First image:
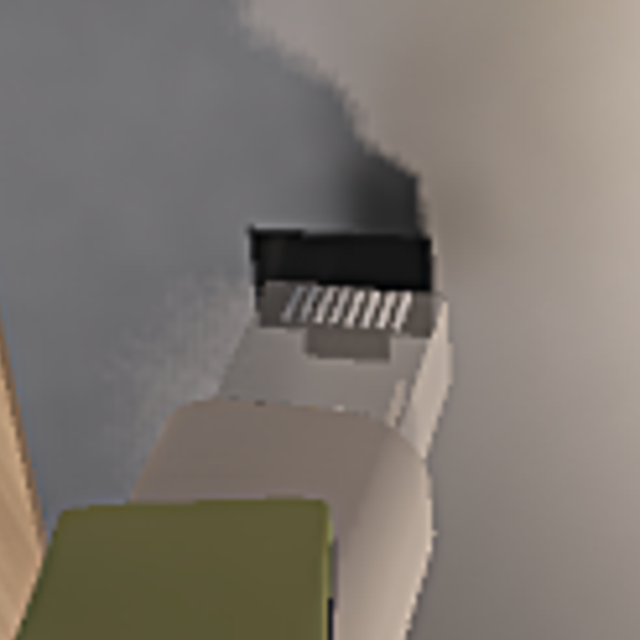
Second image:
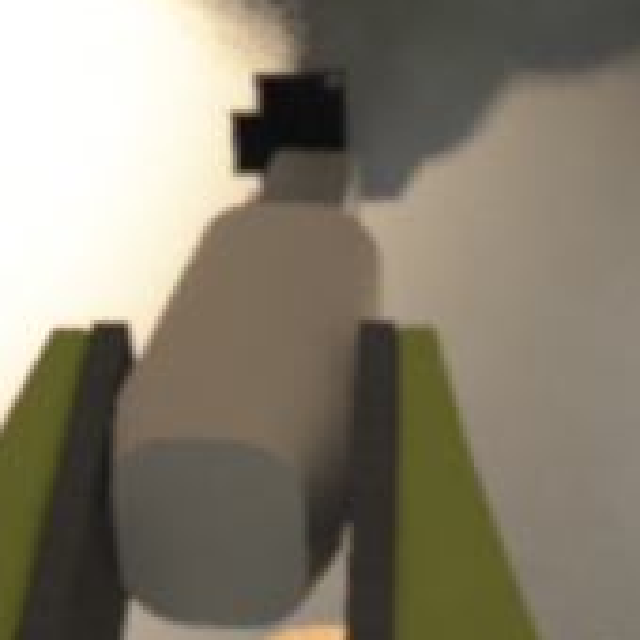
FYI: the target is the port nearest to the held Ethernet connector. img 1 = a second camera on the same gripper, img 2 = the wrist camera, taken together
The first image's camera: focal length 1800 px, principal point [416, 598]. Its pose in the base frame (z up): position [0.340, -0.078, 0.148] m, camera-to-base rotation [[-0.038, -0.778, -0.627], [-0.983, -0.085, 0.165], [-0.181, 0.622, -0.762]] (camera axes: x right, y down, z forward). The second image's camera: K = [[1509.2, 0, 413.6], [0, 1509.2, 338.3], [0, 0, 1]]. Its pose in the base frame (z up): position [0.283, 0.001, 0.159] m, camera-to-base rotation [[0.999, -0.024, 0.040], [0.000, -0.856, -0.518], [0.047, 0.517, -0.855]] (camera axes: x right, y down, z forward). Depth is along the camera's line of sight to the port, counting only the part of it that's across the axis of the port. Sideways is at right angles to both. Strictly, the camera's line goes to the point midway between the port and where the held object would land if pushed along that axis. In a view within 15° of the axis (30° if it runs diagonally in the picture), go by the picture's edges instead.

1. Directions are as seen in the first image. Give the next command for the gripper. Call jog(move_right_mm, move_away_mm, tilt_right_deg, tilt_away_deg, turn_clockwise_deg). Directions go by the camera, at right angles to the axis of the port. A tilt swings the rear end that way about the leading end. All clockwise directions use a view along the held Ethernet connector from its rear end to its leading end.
jog(-2.2, 2.6, -1, -8, 0)
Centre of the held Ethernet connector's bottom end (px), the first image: [360, 327]
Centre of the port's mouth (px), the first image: [342, 283]
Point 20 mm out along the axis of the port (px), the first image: [272, 446]
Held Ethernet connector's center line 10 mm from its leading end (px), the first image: [321, 429]
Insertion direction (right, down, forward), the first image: [0.18, -0.62, 0.76]
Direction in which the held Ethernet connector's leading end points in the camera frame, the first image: [0.22, -0.72, 0.66]
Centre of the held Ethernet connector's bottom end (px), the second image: [321, 218]
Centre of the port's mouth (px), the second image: [302, 142]
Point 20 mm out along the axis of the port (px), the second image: [297, 252]
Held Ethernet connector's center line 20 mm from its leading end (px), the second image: [280, 335]
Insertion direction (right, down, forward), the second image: [-0.05, -0.52, 0.85]
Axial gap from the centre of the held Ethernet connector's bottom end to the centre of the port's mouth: 8.3 mm
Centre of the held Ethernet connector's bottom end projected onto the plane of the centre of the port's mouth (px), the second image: [321, 174]
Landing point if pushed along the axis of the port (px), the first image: [385, 265]
